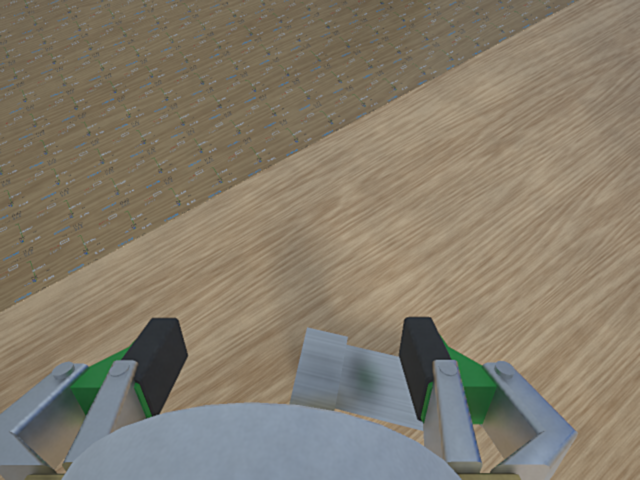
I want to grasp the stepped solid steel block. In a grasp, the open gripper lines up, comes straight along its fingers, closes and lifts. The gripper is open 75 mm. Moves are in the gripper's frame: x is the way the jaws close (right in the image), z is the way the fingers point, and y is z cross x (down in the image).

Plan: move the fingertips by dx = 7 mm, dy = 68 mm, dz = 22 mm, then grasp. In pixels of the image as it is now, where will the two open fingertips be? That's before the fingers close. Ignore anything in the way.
[241, 405] and [388, 404]

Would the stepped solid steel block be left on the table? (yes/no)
no
